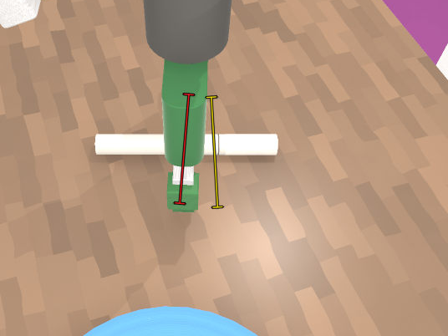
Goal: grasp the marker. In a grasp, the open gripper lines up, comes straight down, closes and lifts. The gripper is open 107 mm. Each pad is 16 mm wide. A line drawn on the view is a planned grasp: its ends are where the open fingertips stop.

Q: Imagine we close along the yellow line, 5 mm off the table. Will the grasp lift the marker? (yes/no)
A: yes
